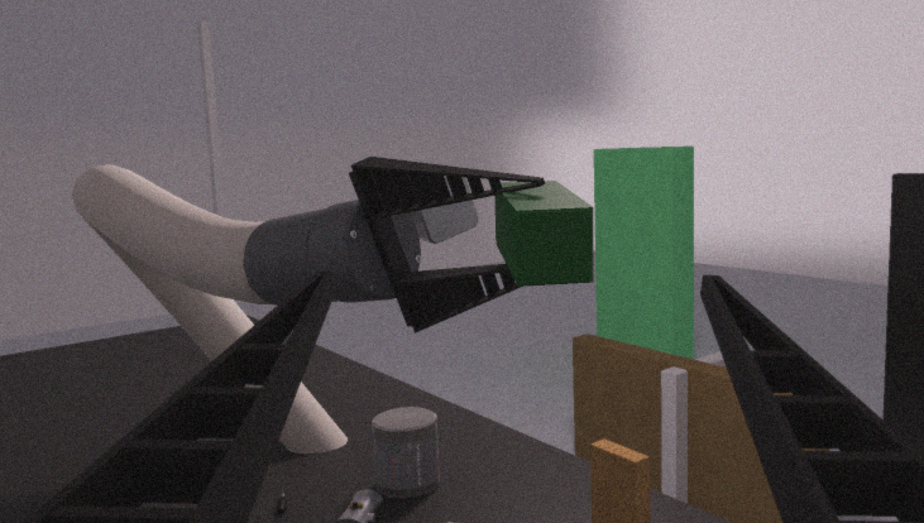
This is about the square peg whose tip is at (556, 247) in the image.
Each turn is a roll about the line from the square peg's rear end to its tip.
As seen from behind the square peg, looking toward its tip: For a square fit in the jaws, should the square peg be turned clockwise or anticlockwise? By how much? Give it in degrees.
Clockwise, 17°
